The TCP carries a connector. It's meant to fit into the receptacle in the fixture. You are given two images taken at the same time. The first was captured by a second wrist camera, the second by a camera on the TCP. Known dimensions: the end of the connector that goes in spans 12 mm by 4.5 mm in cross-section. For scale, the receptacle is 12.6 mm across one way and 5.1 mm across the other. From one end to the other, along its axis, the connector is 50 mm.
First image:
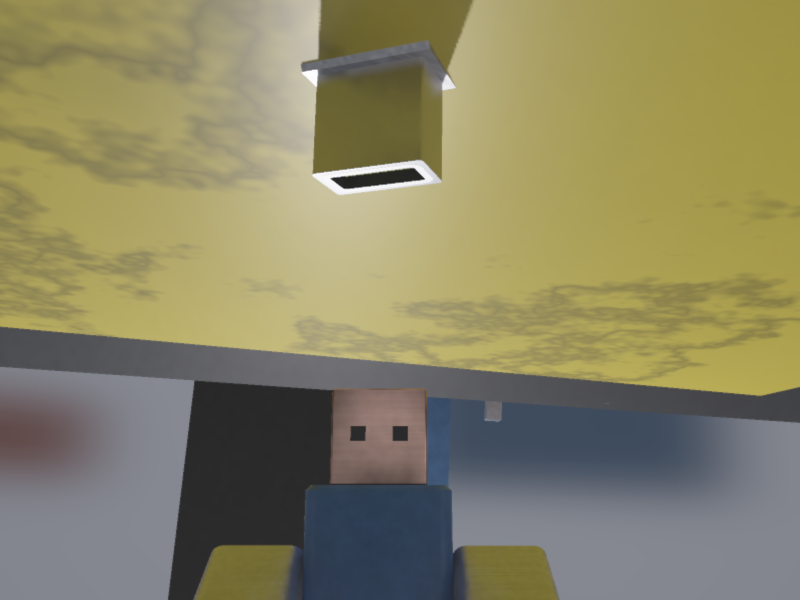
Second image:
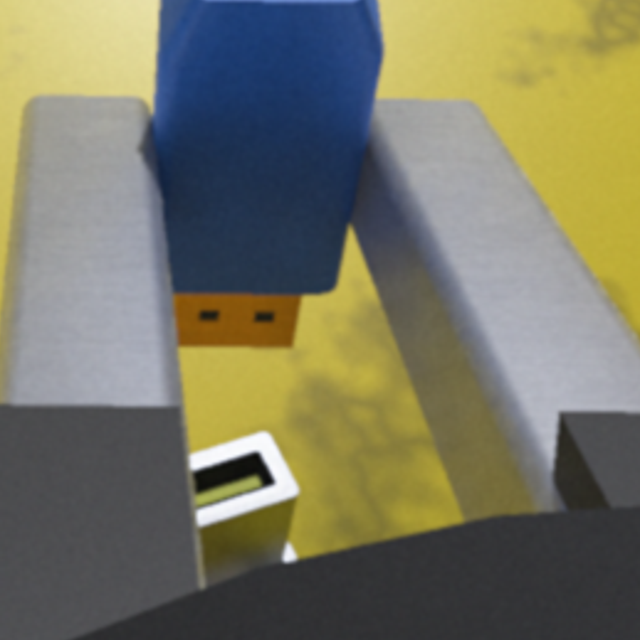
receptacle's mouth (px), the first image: [377, 178]
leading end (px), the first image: [379, 390]
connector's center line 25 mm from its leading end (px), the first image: [378, 596]
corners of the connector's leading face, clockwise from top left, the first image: [332, 388], [426, 388], [425, 393], [334, 393]
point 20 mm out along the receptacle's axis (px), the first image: [373, 320]
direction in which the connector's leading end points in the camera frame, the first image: [0.00, -0.96, 0.27]
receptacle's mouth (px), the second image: [217, 483]
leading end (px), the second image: [231, 329]
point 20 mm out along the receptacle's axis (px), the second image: [233, 377]
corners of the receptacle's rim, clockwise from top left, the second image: [156, 481], [259, 448], [278, 485], [174, 518]
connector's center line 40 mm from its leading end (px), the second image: [266, 59]
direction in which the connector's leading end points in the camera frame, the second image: [0.00, 0.62, 0.78]
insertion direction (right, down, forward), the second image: [-0.02, 0.67, 0.74]
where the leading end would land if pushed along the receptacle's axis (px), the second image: [208, 490]
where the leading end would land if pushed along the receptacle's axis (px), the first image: [385, 176]
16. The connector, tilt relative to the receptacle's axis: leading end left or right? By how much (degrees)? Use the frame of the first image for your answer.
left, 1 degree
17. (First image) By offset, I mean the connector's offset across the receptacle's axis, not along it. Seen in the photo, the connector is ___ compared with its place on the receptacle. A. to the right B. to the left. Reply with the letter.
A
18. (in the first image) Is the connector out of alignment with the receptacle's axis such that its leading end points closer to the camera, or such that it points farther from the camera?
farther
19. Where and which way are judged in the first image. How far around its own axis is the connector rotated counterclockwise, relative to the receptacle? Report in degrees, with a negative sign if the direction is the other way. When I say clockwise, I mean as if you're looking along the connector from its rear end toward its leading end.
-21
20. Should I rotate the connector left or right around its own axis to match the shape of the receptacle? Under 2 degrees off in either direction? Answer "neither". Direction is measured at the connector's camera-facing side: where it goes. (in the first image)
left
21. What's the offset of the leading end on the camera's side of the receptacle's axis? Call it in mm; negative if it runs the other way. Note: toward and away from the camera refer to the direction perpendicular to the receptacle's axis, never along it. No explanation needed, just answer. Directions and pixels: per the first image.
+1.0
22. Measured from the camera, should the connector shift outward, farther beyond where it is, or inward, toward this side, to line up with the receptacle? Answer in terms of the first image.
Outward
